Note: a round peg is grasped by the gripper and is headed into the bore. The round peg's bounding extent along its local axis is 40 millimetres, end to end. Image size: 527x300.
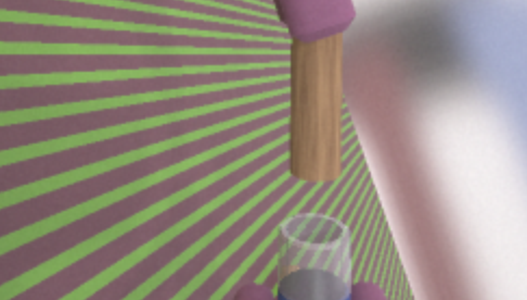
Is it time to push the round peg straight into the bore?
Yes. It's lined up and straight, so guide it straight in.
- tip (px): x=315, y=171
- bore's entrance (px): x=314, y=229
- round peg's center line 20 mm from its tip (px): x=316, y=59
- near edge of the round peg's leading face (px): x=315, y=181
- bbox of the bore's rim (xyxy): [286, 216, 342, 243]
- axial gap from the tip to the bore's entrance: 10.2 mm
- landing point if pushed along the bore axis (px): x=314, y=229
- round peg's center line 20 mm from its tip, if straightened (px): x=316, y=59
